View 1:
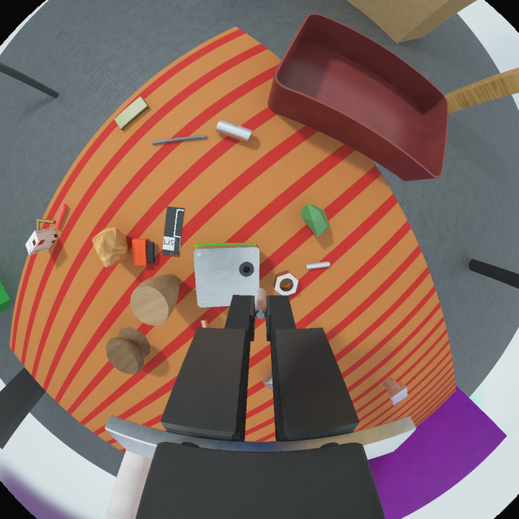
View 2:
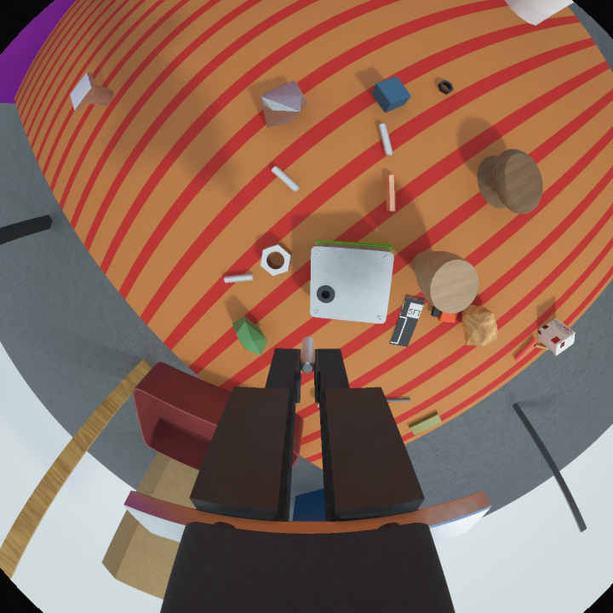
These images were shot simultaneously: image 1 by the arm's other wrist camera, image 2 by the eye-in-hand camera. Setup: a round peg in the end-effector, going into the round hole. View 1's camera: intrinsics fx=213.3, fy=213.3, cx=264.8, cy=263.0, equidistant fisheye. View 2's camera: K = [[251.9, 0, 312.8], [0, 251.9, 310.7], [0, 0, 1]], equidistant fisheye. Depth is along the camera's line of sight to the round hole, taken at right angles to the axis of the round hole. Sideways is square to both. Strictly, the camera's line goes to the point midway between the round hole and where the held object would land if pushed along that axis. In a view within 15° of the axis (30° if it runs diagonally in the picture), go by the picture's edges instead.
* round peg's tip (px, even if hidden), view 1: [260, 291]
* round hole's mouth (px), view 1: [246, 269]
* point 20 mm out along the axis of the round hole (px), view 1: [249, 274]
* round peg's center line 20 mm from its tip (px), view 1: [260, 306]
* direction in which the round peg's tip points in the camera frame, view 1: [-0.02, -0.32, 0.95]
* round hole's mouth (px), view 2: [325, 294]
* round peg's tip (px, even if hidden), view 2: [307, 341]
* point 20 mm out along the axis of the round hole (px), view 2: [321, 303]
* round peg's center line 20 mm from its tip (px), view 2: [307, 357]
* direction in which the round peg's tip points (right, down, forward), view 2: [-0.02, -0.32, 0.95]
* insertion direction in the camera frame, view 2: [0.20, -0.40, 0.90]
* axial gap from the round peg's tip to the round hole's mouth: 0.072 m
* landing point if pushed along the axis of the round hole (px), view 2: [326, 298]
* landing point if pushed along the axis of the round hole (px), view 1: [246, 266]

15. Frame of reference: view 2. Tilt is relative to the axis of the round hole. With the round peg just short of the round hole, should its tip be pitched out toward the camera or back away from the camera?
Out toward the camera

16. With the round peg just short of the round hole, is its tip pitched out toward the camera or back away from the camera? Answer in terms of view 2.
Back away from the camera

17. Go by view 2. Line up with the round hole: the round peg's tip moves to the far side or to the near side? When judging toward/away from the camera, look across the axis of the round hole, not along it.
near side

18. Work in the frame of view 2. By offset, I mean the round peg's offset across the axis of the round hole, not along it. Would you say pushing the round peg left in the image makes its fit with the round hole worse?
No

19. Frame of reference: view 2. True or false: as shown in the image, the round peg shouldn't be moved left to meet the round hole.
False

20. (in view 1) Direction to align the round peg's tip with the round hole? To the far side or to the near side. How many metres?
0.003 m to the far side

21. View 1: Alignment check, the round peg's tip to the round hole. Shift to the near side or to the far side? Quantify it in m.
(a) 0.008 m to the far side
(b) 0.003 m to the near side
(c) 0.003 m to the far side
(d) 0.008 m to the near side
c
